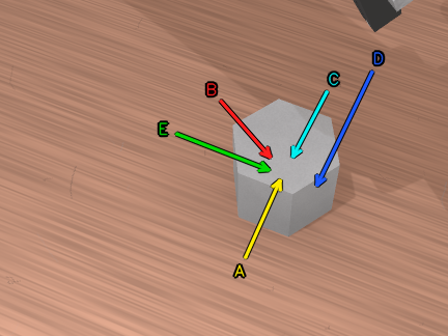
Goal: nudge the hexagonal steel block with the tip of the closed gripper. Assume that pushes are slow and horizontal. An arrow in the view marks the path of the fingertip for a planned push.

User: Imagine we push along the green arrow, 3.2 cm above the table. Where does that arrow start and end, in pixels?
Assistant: From (176, 133) to (268, 169)

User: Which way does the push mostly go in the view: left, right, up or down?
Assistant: right

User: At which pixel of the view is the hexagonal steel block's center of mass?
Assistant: (283, 168)

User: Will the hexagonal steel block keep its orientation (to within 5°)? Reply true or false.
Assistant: false
